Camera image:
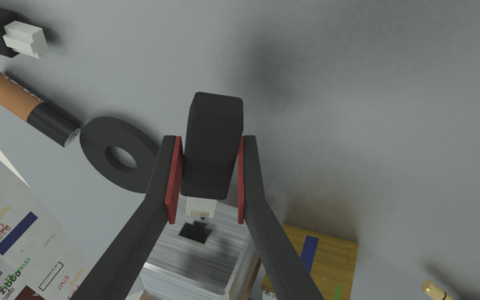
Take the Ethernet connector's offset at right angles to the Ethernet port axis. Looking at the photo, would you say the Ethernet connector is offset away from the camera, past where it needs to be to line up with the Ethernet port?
Yes
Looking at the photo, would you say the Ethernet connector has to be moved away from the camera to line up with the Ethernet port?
No
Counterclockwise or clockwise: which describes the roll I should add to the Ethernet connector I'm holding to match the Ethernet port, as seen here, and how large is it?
Clockwise, 21°.
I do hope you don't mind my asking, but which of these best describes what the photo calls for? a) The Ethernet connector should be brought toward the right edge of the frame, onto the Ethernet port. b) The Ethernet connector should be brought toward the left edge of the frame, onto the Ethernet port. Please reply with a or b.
b
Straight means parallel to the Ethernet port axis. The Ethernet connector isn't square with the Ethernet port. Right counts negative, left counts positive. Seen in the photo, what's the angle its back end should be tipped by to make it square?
10°
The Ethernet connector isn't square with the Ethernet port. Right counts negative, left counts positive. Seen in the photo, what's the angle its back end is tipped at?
-10°
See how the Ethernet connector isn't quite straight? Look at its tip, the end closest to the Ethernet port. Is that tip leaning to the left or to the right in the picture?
Left
